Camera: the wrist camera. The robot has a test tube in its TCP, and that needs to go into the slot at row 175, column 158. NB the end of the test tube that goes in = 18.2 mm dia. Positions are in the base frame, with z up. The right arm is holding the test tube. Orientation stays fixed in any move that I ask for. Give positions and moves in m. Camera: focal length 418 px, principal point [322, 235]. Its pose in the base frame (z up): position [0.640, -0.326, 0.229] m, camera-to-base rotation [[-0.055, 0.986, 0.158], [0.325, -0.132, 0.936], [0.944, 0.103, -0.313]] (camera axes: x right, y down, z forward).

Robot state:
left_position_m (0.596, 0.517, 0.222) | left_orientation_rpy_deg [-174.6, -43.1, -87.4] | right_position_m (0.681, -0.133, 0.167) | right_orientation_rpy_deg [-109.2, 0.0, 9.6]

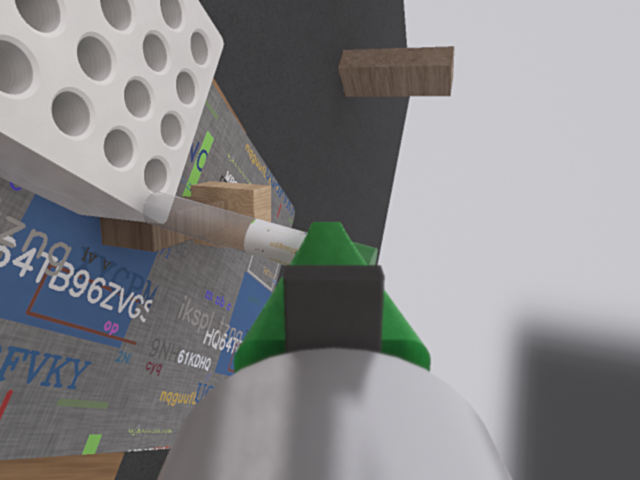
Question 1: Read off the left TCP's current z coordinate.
0.222 m
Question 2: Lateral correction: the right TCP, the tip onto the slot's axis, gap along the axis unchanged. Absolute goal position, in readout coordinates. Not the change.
(0.665, -0.118, 0.167)
